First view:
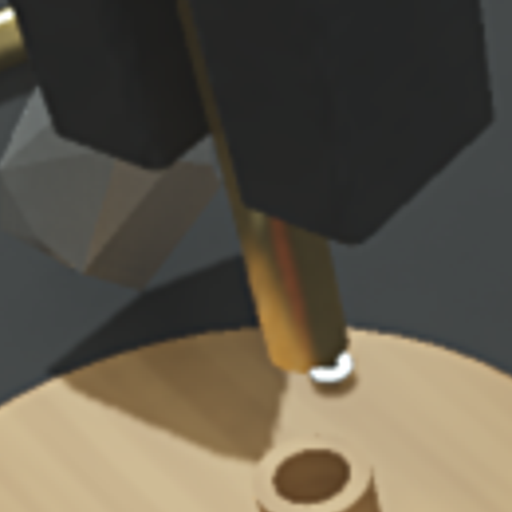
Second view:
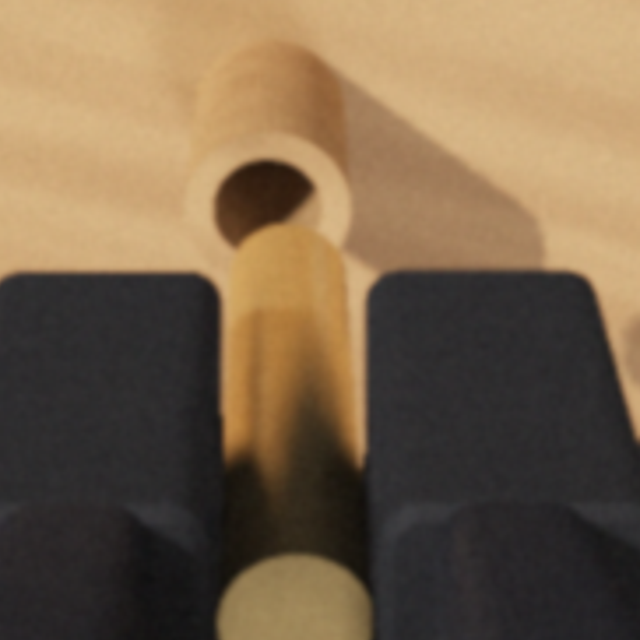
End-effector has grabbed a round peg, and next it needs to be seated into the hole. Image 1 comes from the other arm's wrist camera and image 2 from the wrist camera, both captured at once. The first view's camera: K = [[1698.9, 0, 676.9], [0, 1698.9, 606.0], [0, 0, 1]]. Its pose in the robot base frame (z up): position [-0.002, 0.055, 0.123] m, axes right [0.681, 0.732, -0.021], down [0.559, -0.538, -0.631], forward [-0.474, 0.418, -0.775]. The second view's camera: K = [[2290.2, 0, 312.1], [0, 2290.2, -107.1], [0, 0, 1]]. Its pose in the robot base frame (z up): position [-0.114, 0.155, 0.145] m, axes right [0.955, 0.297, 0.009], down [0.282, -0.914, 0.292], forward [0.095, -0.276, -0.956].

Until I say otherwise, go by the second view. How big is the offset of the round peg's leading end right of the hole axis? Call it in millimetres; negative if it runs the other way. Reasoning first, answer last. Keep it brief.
Tip at (287, 278), hole at (267, 209)
Gap along the axis ≈ 13.7 mm
Pushed straight in, it lands at (288, 175)
Its miss has a component of 20.4 px right
Scale that way ≈ 16.52 px/mm
Offset = 20.4 / 16.52 = 1.2 mm
Final answer: +1.2
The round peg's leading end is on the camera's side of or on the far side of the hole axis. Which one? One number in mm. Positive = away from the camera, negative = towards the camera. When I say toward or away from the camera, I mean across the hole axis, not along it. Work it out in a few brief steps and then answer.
The second view: tip at (287, 278), hole at (267, 209)
The first view: tip at (309, 345), hole at (311, 476)
Let g be the gap along the axis, d the offset away from the second view's camera, and s the offset to the right in the second view
s ≈ 1.2 mm
In the second view it looks 3.7 mm out along the axis: 0.42 g + 0.91 d - 0.01 s = 3.7
In the first view it looks 10.1 mm out along the axis: 0.71 g - 0.46 d - 0.53 s = 10.1
Solving: g = 13.7 mm, d = -2.2 mm
Final answer: -2.2
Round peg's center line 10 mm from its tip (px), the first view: (285, 246)
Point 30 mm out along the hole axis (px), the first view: (233, 187)
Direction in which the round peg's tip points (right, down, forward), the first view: [0.01, 0.63, 0.78]
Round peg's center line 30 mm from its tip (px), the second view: (295, 597)
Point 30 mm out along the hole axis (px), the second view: (261, 473)
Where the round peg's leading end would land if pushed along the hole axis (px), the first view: (339, 464)
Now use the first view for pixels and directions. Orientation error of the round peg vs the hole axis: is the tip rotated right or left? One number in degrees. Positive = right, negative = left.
-1
